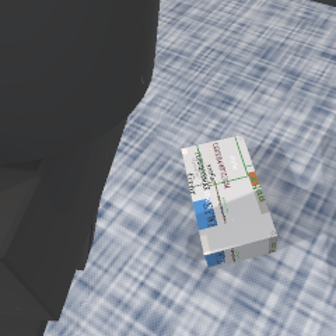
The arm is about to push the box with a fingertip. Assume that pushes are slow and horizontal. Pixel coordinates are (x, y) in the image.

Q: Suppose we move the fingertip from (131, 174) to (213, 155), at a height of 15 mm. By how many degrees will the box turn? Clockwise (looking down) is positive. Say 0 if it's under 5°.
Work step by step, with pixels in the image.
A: In the image, it goes mostly right.
The center of mass is at (226, 198).
The push's line passes above the center of mass.
Pushing right, above the center of mass, turns it clockwise.
Answer: 31
